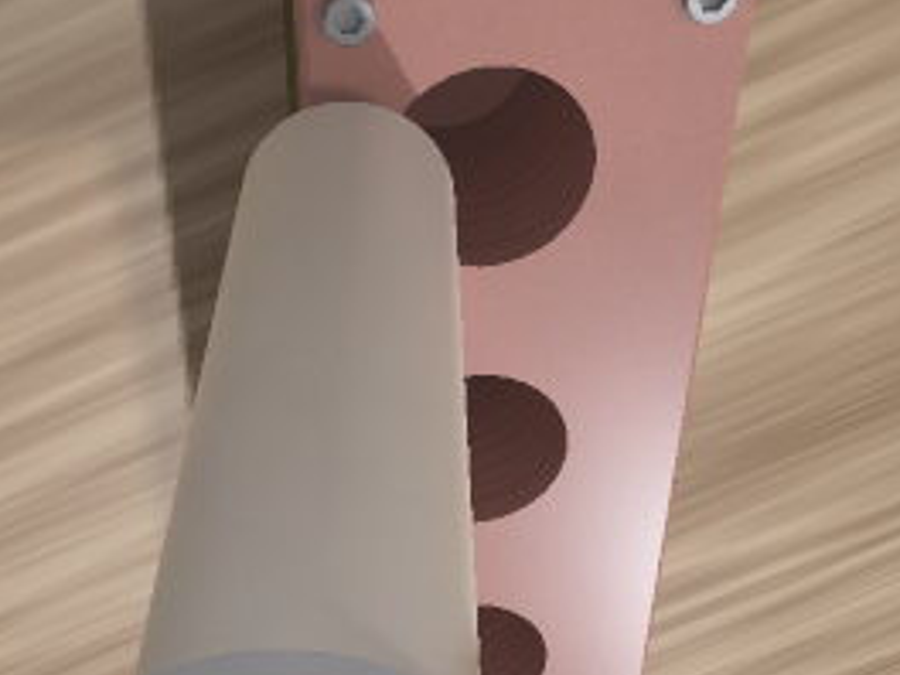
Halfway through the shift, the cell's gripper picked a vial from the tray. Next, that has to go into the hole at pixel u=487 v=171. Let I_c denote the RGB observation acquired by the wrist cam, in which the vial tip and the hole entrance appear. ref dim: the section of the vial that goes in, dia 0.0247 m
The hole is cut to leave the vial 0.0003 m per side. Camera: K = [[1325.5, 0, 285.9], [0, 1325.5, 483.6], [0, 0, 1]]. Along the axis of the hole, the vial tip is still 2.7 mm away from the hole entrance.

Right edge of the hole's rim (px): [595, 143]
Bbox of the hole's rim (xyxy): [380, 65, 595, 266]
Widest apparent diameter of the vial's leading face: 190 px
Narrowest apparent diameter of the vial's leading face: 173 px
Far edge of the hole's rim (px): [504, 263]
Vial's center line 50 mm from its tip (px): [326, 462]
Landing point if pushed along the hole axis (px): [346, 189]
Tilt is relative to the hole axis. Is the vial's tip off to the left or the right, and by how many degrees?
The right, 5.4°
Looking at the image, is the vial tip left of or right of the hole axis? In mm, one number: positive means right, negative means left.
-16.5
